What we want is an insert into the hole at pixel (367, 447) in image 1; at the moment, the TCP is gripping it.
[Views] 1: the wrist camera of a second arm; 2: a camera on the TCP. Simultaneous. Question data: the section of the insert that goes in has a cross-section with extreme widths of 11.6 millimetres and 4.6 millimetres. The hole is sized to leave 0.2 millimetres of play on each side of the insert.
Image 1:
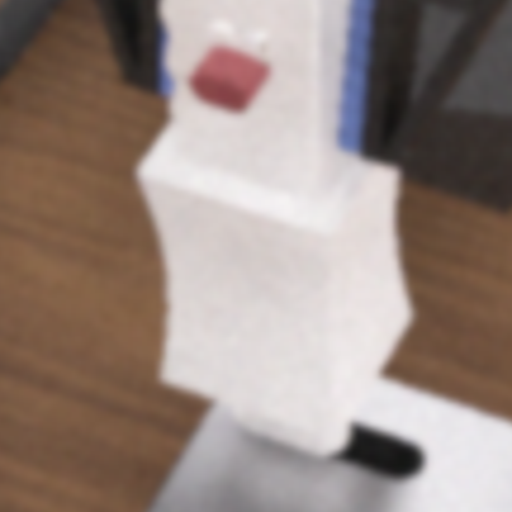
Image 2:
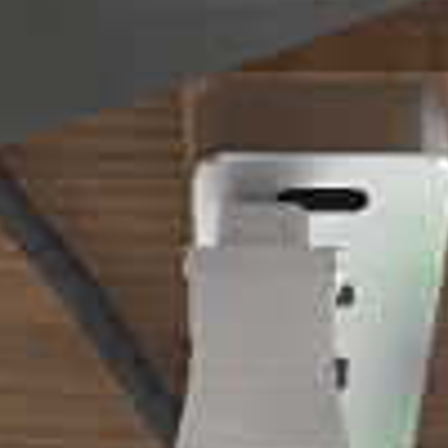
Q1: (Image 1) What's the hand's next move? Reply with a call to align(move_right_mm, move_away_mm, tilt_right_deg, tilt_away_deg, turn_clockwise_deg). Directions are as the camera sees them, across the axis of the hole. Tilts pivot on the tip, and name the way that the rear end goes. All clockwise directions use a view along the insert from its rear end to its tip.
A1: align(7.2, -2.4, -1, -2, 0)
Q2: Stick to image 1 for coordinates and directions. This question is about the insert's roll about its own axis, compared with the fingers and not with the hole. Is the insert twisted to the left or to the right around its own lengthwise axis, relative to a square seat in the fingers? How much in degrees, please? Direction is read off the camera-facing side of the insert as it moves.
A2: 0 degrees
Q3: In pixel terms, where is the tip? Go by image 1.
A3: (291, 425)
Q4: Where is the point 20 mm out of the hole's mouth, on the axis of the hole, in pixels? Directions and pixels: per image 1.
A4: (362, 317)
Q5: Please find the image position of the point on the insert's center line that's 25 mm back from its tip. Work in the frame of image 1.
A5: (281, 251)
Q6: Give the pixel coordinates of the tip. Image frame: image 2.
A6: (262, 214)
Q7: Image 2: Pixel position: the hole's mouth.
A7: (322, 200)
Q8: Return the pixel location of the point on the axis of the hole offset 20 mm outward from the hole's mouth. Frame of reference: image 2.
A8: (326, 332)
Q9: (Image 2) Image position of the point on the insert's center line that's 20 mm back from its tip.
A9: (262, 344)
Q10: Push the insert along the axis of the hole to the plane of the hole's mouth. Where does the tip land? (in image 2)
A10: (262, 206)
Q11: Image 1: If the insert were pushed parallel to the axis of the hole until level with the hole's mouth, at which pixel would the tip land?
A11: (292, 432)
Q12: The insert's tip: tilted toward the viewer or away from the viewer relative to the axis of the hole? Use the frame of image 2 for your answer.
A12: Away
